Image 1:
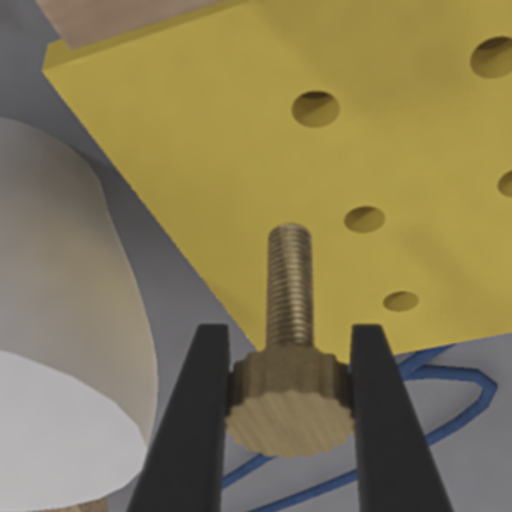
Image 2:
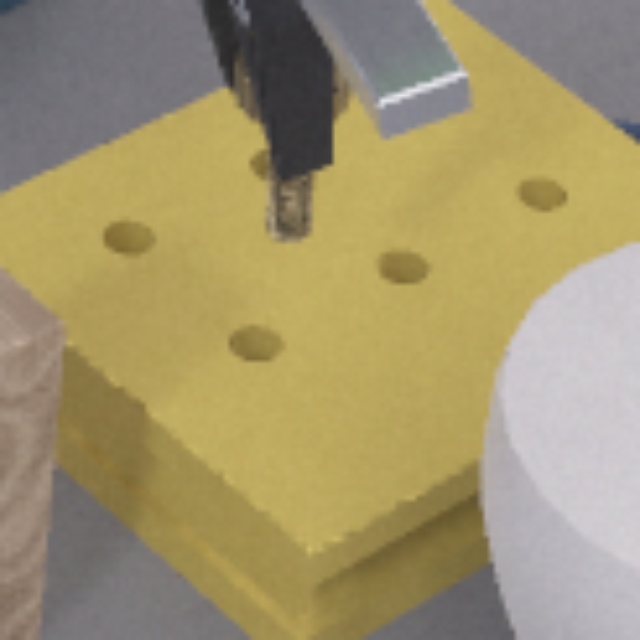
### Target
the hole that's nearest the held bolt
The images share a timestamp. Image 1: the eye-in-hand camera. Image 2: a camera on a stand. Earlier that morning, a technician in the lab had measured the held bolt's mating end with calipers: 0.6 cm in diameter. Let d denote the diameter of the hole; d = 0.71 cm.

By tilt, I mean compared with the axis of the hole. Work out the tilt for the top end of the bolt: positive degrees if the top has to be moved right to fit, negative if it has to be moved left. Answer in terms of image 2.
+4°

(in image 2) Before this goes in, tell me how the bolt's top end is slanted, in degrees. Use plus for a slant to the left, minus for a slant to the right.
+4°

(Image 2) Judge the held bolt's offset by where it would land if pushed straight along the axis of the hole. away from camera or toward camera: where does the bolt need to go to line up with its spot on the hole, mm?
away from camera, 3.1 mm

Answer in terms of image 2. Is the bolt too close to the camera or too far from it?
Too close
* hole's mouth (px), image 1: [315, 109]
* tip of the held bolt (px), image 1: [290, 237]
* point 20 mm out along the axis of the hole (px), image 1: [319, 214]
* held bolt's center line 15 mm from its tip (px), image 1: [290, 328]
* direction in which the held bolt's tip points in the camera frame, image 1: [0.00, -0.79, 0.61]
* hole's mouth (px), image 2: [256, 343]
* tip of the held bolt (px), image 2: [289, 228]
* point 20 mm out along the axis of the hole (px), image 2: [269, 229]
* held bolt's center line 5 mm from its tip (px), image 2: [290, 199]
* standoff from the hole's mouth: 23.1 mm
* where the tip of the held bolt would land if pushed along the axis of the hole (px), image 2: [272, 361]
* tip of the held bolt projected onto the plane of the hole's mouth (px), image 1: [289, 114]
